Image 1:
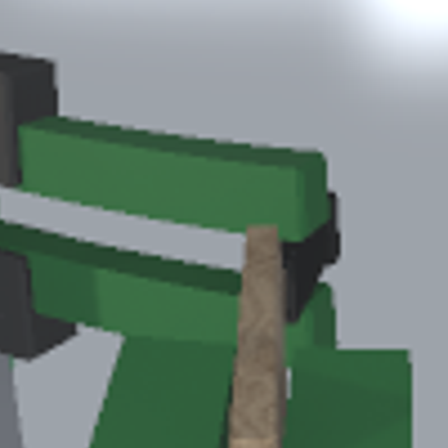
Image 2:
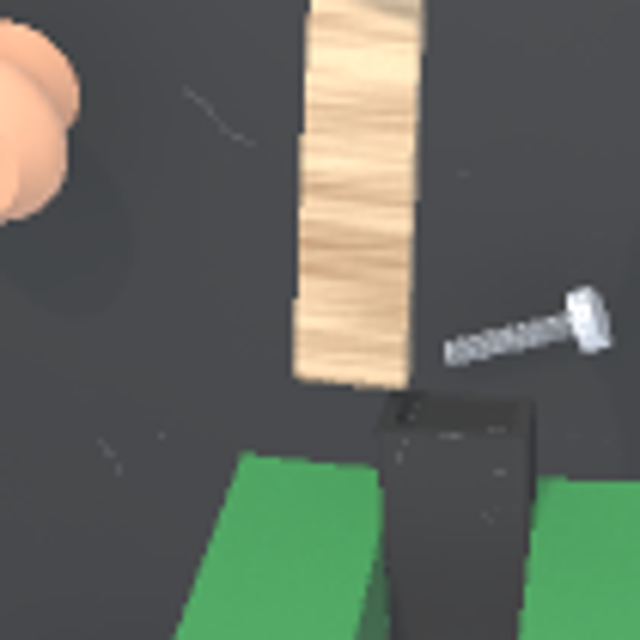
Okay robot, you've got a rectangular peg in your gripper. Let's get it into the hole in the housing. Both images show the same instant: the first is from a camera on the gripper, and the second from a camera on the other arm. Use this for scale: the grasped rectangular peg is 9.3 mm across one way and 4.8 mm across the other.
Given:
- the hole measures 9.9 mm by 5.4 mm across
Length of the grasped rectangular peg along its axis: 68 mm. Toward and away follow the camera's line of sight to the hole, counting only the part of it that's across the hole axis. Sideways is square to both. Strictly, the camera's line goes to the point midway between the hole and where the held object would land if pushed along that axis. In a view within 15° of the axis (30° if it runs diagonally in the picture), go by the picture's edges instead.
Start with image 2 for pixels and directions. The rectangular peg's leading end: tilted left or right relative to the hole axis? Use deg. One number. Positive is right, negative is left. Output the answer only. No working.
-4
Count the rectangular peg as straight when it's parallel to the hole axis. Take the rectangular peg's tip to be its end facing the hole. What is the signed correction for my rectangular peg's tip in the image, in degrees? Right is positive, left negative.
4°
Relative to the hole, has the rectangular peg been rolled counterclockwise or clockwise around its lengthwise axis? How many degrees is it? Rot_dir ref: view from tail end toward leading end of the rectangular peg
4 degrees counterclockwise
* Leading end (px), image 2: (353, 379)
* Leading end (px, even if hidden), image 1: (265, 250)
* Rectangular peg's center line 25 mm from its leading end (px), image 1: (263, 313)
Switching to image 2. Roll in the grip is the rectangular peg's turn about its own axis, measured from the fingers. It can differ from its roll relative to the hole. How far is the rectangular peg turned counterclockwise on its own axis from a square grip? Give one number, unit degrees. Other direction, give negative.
+5
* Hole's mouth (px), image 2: (457, 414)
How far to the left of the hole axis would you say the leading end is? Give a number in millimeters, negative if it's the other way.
+8.6
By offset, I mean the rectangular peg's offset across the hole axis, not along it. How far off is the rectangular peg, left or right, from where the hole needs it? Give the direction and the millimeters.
8.6 mm left
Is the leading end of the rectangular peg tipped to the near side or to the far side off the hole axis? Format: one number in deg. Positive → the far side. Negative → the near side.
-11
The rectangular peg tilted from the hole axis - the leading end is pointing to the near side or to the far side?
Near side
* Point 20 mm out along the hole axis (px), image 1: (241, 339)
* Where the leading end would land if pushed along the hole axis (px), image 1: (269, 245)
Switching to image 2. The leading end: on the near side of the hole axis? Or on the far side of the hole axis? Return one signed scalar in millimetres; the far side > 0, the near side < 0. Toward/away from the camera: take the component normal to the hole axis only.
+1.9
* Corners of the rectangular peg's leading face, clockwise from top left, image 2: (309, 369), (403, 378), (399, 389), (302, 380)
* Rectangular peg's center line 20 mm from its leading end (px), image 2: (360, 164)
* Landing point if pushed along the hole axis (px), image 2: (354, 404)
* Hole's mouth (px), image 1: (270, 291)
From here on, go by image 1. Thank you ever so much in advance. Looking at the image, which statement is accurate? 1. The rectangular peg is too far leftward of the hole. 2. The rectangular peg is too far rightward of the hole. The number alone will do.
1
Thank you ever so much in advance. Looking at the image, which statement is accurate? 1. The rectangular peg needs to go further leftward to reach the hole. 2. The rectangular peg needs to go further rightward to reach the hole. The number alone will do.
2
